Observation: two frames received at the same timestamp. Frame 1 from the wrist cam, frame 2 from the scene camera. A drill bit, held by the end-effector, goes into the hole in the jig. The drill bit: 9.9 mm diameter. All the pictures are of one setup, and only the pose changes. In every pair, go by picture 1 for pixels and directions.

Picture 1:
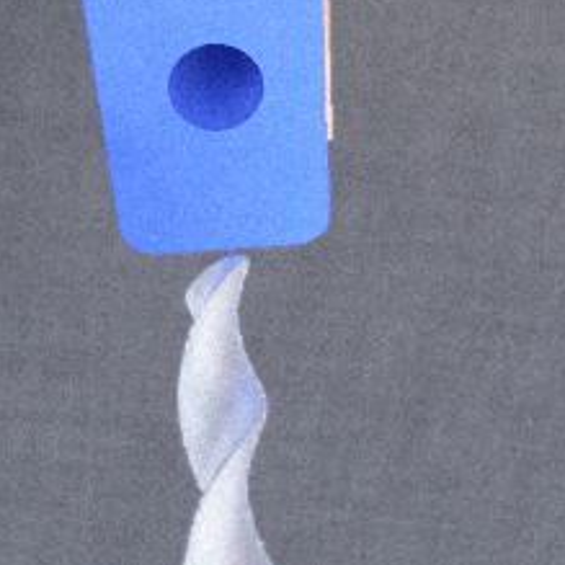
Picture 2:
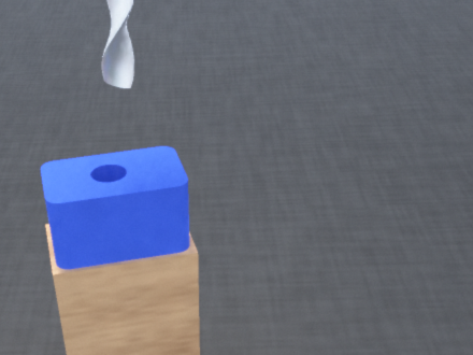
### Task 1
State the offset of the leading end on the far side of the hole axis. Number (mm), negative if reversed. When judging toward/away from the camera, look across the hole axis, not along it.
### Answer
5.4
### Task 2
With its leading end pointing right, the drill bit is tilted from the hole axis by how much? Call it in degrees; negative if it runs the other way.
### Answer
-1.2
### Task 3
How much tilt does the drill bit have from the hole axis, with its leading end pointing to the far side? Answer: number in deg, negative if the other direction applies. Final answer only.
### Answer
-6.0

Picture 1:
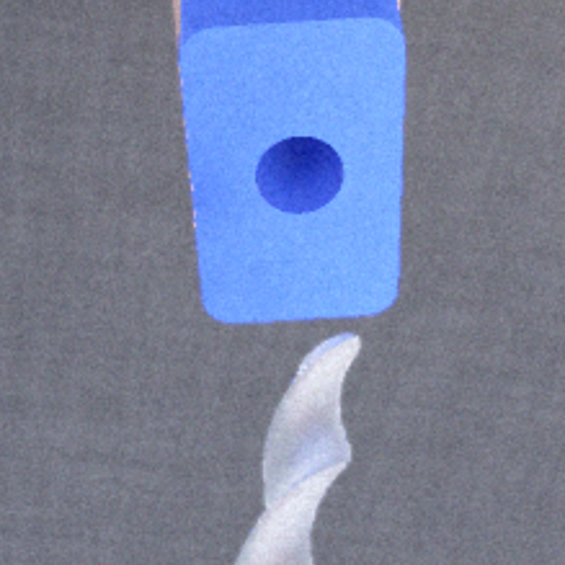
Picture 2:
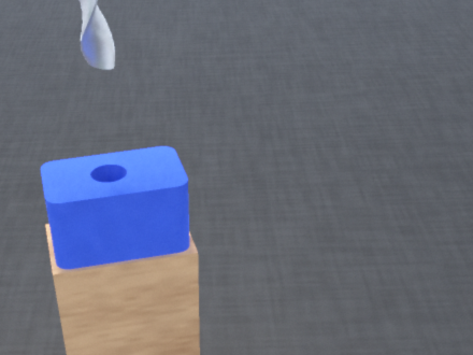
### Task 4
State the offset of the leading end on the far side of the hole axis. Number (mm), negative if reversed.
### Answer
1.3
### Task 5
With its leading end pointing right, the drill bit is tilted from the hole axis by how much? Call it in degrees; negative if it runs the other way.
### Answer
10.4
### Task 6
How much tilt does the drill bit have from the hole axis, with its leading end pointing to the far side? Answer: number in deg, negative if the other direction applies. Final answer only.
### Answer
6.9

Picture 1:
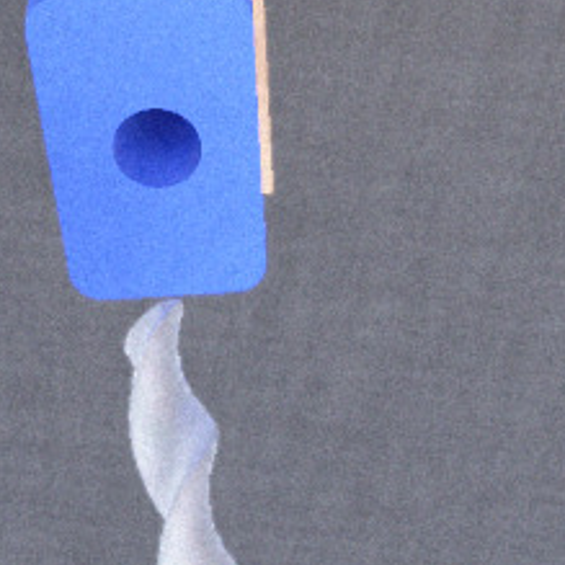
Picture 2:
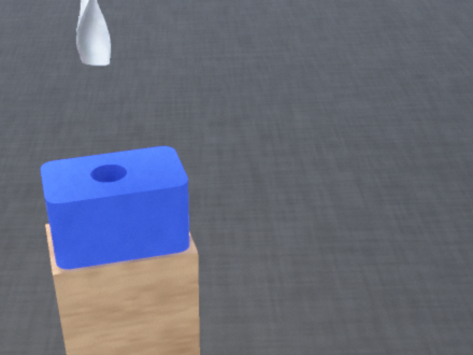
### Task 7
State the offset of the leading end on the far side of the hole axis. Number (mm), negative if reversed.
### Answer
-0.5
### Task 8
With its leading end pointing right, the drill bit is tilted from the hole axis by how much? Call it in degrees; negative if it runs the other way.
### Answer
-8.0
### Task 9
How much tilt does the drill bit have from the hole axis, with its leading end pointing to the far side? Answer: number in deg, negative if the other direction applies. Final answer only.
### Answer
1.0

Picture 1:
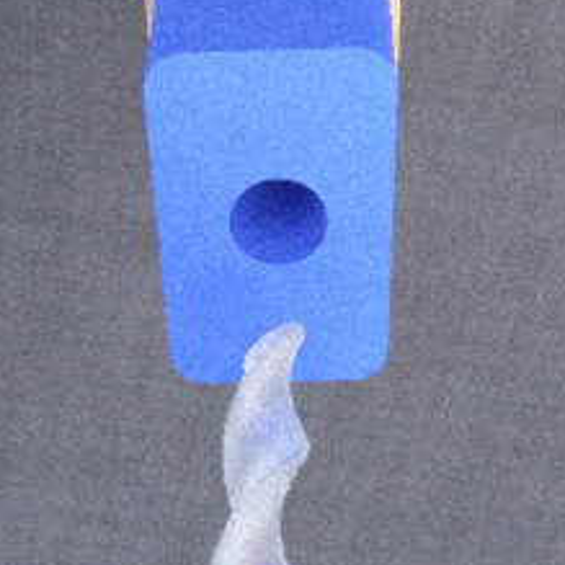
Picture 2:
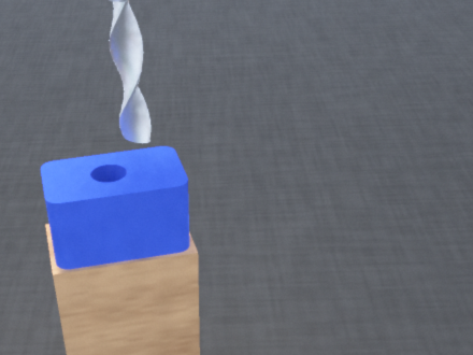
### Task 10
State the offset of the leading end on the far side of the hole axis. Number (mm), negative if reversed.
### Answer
10.0
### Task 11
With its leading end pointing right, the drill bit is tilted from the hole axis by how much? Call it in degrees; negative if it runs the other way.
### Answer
2.6
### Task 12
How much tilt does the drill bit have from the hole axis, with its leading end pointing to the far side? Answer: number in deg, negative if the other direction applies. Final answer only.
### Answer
2.5

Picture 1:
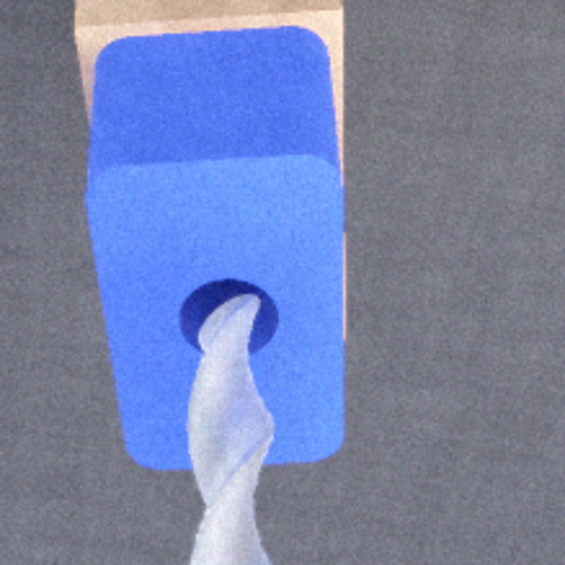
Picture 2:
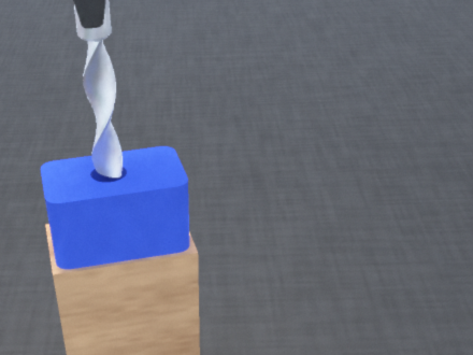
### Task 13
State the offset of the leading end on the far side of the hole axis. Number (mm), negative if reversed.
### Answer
0.0
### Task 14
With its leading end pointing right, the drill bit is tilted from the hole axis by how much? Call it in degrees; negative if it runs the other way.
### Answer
0.0
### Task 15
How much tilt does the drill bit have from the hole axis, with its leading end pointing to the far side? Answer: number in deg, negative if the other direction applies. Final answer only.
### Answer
0.0

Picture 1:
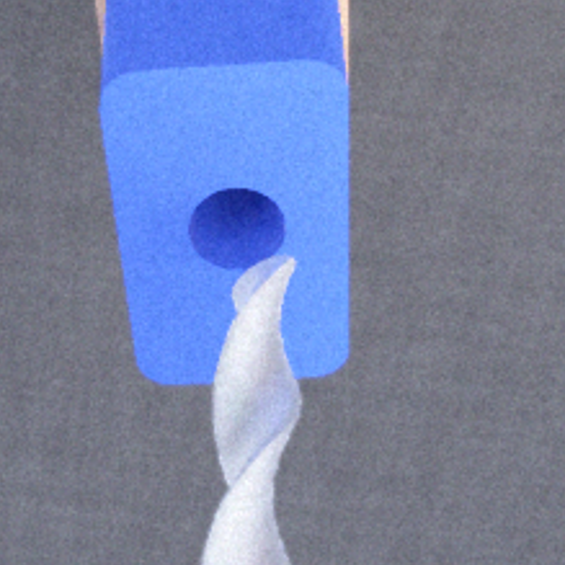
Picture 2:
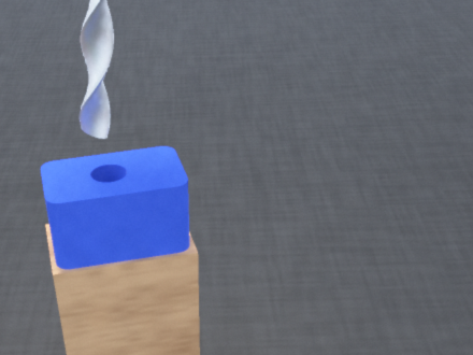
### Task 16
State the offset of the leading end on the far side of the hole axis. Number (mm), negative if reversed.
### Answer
-3.0
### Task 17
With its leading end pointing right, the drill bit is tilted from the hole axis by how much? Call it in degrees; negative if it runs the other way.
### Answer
4.0
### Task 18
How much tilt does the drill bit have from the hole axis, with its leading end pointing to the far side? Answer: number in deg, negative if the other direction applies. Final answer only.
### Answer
-7.0
